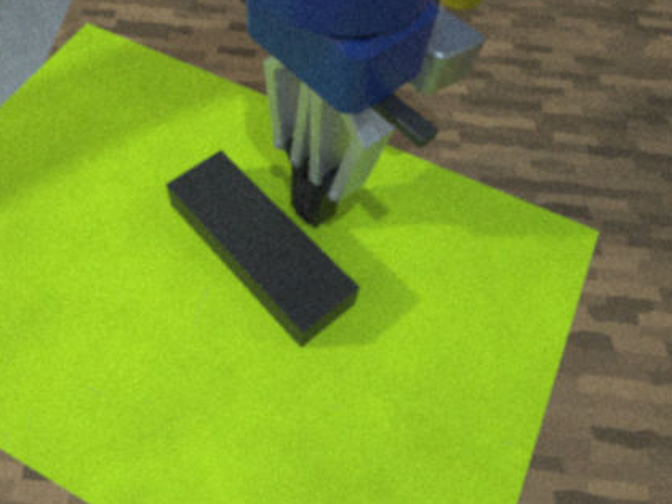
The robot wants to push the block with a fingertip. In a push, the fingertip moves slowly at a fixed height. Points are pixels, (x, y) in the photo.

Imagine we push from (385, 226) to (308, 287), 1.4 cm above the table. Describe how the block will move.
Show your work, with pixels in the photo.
In the photo, it goes mostly left.
The center of mass is at (258, 243).
The push's line passes below the center of mass.
Pushing left, below the center of mass, turns it clockwise.
Answer: It slides, and turns clockwise by about 20° (seen from above).
